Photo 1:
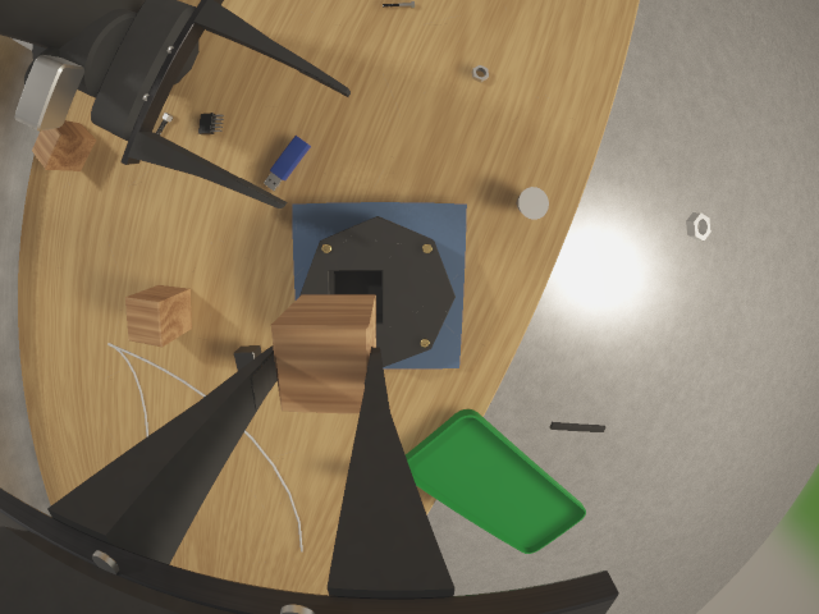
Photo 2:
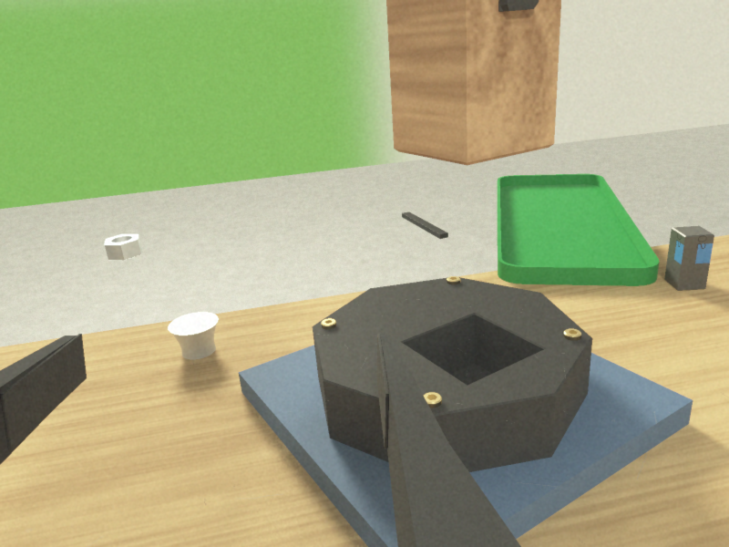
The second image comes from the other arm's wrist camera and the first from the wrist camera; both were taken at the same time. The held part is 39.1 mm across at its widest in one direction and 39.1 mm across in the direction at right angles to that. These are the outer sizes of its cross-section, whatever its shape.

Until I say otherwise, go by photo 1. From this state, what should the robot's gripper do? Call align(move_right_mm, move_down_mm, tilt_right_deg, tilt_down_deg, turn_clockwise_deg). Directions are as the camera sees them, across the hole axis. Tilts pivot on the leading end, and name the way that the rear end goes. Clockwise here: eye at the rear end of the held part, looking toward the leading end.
align(0.3, 0.0, 0, 0, 0)

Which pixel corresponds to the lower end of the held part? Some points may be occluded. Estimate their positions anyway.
(339, 329)

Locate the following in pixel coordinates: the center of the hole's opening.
(355, 297)

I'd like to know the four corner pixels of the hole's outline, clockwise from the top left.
(328, 271), (382, 270), (382, 323), (330, 322)

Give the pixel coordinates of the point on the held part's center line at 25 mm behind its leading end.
(332, 345)

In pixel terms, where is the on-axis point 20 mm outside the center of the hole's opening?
(352, 303)

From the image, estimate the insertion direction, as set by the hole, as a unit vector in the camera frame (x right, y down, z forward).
[-0.04, -0.25, 0.97]

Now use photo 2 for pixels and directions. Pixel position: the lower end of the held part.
(471, 149)

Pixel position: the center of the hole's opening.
(471, 344)

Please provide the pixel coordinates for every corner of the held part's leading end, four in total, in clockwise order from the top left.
(398, 151), (475, 137), (548, 147), (467, 165)

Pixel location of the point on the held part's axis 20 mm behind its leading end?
(471, 90)

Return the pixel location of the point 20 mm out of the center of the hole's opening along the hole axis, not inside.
(471, 299)

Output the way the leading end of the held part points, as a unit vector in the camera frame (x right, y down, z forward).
[0.07, 0.93, 0.37]

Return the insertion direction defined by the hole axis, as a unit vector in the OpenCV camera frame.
[0.07, 0.92, 0.38]

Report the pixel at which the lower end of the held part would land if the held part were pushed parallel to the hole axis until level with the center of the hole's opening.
(471, 345)

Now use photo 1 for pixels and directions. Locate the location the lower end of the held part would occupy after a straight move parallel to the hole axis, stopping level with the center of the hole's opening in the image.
(355, 297)

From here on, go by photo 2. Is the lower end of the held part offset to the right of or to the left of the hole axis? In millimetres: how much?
0.2 mm right
